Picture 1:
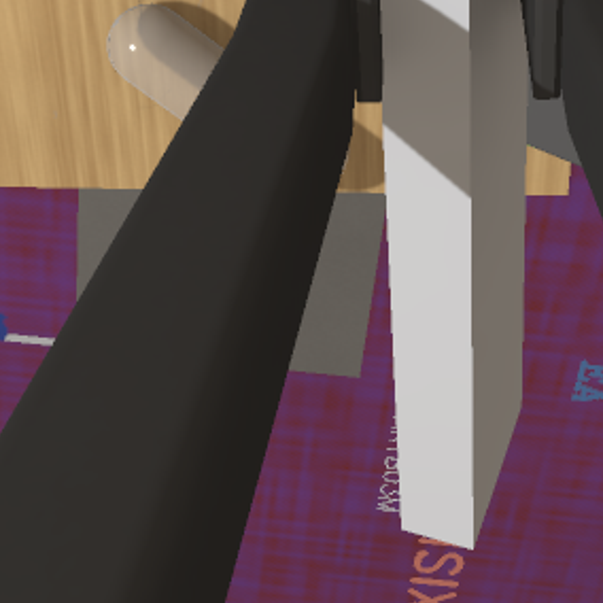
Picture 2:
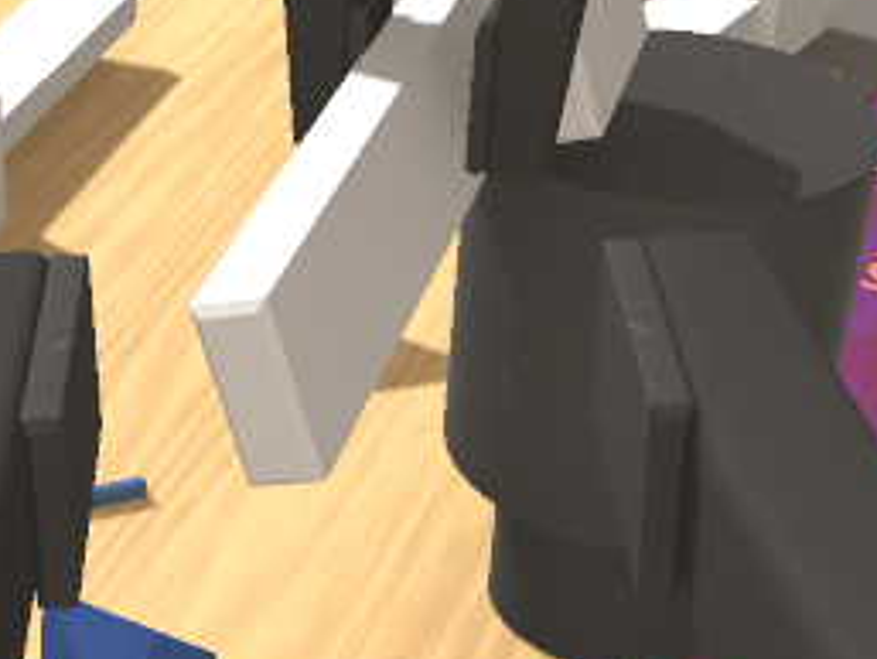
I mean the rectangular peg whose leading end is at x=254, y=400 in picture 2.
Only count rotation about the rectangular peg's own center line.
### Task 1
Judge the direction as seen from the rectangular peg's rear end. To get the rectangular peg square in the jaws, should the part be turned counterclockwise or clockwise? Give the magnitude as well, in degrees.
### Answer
19° counterclockwise

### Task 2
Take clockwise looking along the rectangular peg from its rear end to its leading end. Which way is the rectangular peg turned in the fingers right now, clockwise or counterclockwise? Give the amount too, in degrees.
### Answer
19° clockwise

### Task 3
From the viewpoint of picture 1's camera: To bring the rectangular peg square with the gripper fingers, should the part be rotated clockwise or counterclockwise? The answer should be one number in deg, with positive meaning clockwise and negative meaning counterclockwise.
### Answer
-19

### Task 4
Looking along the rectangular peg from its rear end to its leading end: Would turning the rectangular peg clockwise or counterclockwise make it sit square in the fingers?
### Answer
Counterclockwise
